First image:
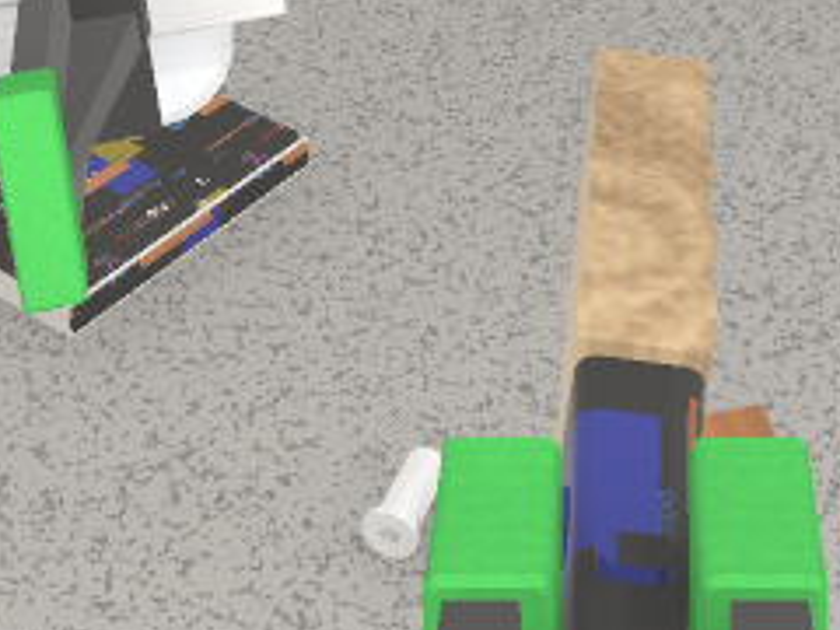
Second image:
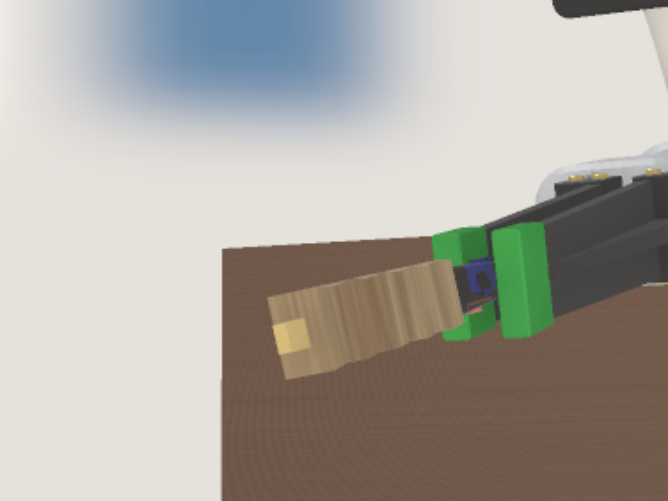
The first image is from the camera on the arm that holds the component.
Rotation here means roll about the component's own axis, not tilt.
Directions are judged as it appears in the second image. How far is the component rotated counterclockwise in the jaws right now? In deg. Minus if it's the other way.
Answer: 8
